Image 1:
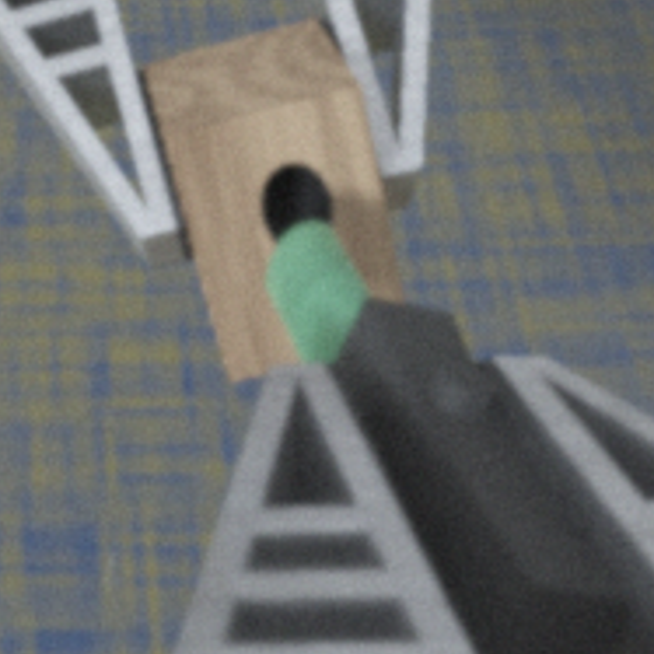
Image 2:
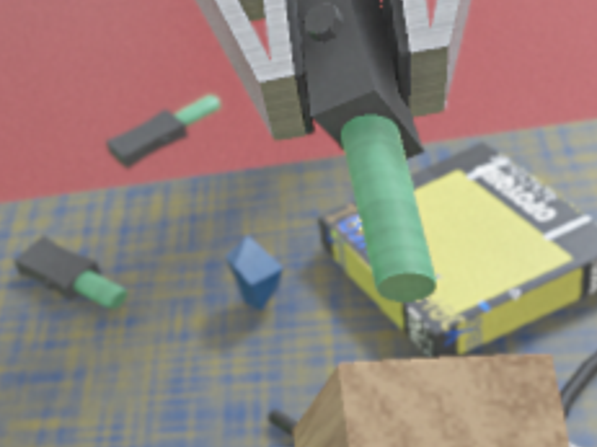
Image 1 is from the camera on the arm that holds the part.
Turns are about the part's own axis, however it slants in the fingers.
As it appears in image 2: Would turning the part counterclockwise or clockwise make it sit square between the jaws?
Clockwise
